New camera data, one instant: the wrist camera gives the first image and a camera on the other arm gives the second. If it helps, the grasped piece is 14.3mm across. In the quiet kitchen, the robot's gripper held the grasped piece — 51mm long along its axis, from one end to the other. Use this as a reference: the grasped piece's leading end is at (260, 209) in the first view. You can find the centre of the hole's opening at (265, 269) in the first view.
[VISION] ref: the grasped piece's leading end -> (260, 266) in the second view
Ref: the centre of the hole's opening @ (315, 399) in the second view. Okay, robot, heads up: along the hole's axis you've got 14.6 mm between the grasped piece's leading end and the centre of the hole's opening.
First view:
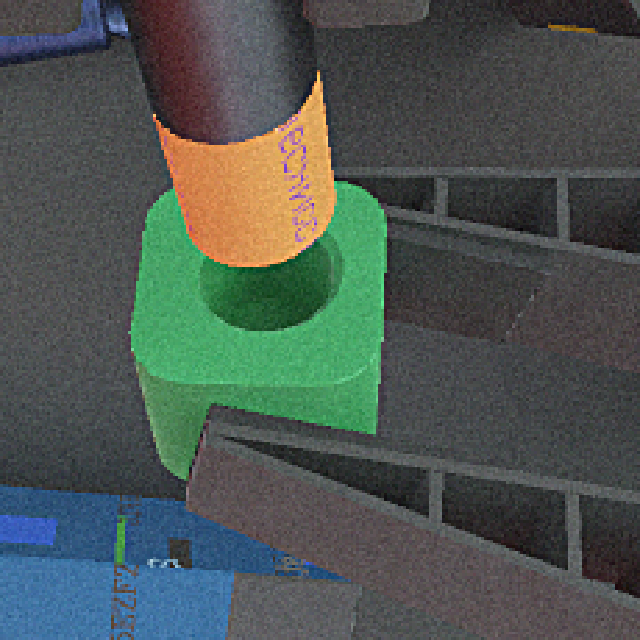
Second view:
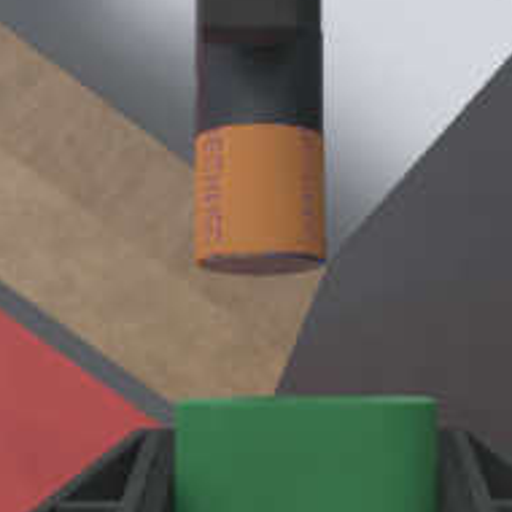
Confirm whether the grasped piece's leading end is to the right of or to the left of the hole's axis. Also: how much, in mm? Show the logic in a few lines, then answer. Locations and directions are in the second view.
Tip at (260, 266), hole at (315, 399)
Gap along the axis ≈ 14.6 mm
Pushed straight in, it lands at (260, 399)
Its miss has a component of 55.0 px to the left
Scale that way ≈ 9.11 px/mm
Offset = 55.0 / 9.11 = 6.0 mm
Answer: 6.0 mm left
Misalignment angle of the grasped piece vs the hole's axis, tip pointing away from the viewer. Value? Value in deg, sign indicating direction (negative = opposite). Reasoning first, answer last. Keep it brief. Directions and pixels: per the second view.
If it were straight, the grasped piece would be seen about 94° from end-on
It's seen about 100° from end-on
Its rear end leans 100 - 94 = 6° away from the viewer, so its tip points toward the viewer
Answer: -6
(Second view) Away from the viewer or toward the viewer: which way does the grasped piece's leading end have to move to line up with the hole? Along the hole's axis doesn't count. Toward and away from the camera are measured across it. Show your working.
The second view: tip at (260, 266), hole at (315, 399)
The first view: tip at (260, 209), hole at (265, 269)
Let g be the gap along the axis, d the offset away from the second view's camera, and s the offset to the right in the second view
s ≈ -6.0 mm
In the second view it looks 14.6 mm out along the axis: 1.0 g + 0.03 d = 14.6
In the first view it looks -0.1 mm across the axis (right is positive): -0.99 d + 0.12 s = -0.1
Solving: g = 14.6 mm, d = -0.6 mm
Answer: away
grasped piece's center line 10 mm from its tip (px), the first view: (241, 122)
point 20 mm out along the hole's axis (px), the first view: (253, 114)
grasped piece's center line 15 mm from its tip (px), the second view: (260, 133)
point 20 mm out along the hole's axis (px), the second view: (315, 218)
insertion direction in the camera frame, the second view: [0.00, 1.00, -0.06]
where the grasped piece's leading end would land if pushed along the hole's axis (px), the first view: (268, 314)
